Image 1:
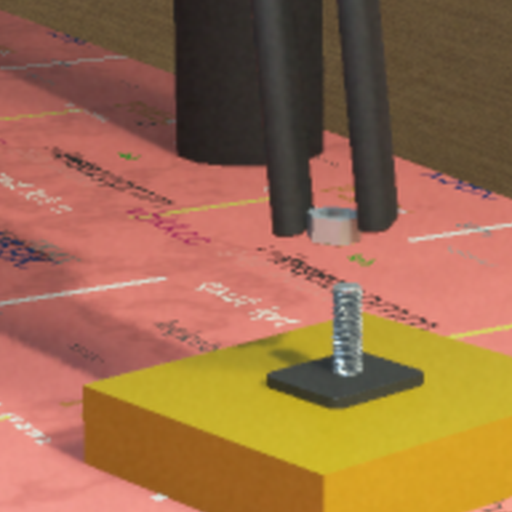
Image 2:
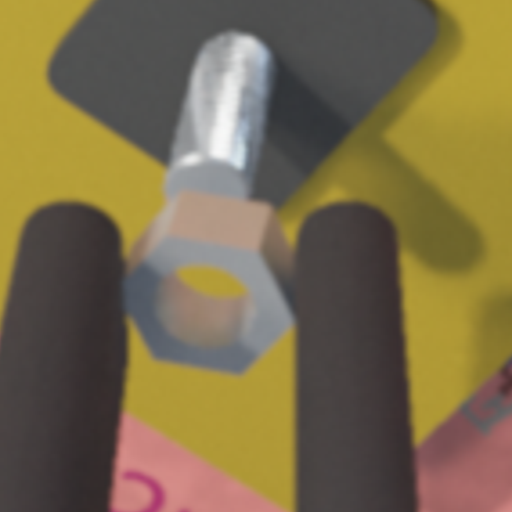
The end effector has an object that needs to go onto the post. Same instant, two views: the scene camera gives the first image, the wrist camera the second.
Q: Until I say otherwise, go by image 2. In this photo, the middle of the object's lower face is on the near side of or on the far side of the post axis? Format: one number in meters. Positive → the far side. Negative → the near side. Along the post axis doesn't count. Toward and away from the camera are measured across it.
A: -0.0029

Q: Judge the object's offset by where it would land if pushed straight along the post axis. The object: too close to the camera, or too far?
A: Too close
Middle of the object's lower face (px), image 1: (333, 239)
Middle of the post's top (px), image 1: (347, 285)
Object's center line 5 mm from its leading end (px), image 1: (334, 220)
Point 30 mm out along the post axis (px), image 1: (346, 172)
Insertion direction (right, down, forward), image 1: [0.00, 0.99, 0.16]
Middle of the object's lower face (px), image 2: (219, 257)
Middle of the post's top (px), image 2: (206, 193)
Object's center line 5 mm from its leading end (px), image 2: (208, 293)
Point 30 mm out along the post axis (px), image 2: (154, 412)
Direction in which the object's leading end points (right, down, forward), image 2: [0.11, -0.49, 0.87]
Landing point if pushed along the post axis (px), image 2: (237, 172)
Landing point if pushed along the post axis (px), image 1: (334, 287)
